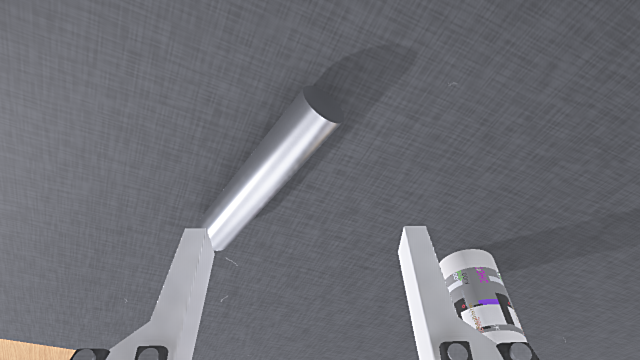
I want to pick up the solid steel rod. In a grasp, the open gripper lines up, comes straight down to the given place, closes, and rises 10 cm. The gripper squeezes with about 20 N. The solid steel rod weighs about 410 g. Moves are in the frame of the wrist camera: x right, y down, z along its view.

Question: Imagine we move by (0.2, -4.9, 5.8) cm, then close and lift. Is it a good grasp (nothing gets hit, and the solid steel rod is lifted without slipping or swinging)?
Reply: No

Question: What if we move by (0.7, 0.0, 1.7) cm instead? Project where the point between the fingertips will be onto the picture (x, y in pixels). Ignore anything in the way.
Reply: (327, 233)
